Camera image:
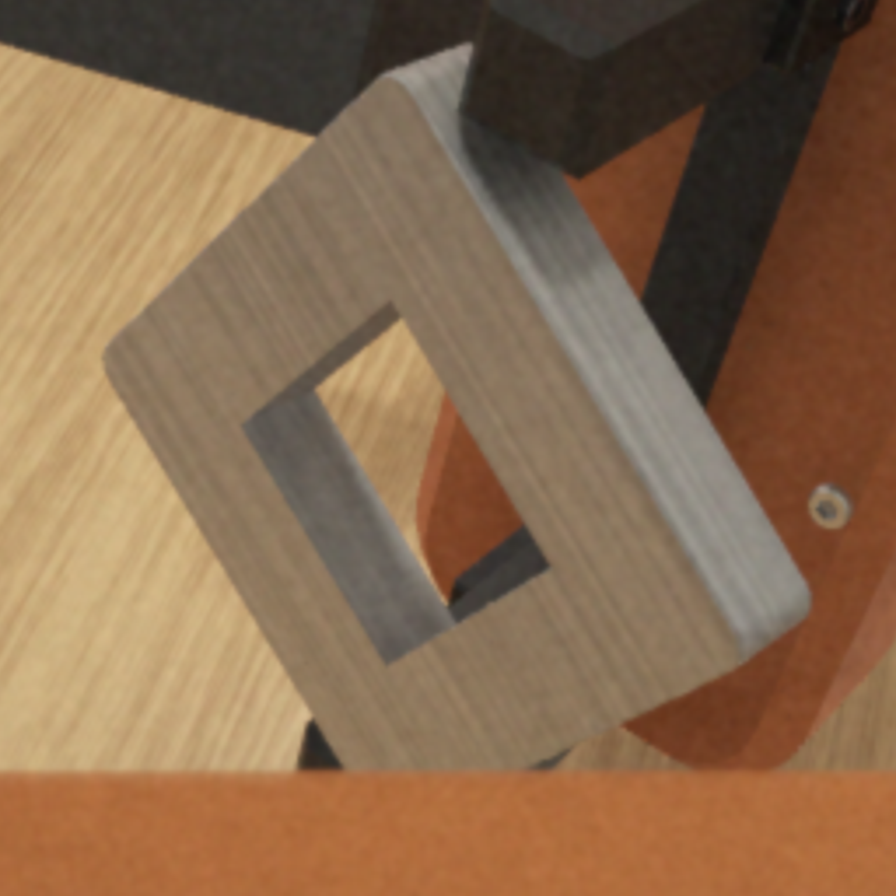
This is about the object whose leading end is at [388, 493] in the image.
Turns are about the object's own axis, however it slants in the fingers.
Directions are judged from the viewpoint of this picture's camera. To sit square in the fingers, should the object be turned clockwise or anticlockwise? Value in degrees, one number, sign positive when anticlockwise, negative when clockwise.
31
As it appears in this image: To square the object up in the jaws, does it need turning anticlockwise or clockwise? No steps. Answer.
anticlockwise
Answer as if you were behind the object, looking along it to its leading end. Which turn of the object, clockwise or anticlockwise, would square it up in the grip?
clockwise
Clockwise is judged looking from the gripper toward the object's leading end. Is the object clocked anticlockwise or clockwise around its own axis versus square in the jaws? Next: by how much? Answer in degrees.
31° anticlockwise
